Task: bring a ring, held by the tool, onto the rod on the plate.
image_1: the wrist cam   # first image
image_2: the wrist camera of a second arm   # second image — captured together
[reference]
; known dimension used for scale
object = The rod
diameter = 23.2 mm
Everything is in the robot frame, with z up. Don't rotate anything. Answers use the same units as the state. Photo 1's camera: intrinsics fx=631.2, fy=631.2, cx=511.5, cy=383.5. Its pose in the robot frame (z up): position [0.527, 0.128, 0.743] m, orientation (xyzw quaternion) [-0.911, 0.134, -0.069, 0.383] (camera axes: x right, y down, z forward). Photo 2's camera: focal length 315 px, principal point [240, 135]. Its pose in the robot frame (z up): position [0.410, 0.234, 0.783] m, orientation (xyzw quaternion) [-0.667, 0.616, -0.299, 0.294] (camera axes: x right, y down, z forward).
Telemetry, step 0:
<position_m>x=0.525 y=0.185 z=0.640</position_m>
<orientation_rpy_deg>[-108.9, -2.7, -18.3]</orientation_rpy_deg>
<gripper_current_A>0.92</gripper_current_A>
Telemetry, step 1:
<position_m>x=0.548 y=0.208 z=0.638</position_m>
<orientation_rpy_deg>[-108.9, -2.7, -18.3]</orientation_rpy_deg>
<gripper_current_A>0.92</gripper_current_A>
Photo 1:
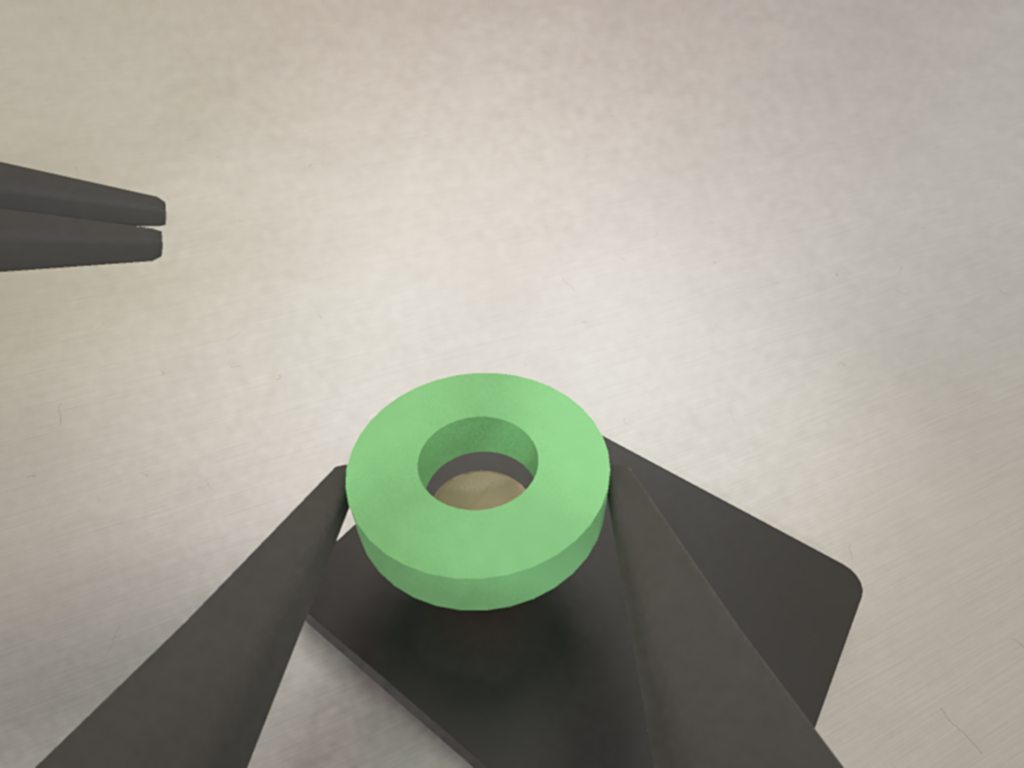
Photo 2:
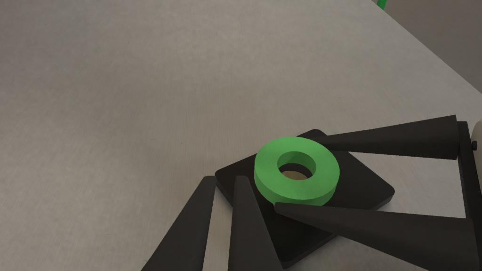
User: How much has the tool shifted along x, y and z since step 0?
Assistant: x=0.023 y=0.023 z=-0.002
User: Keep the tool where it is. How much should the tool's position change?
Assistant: x=0.000 y=0.000 z=0.000
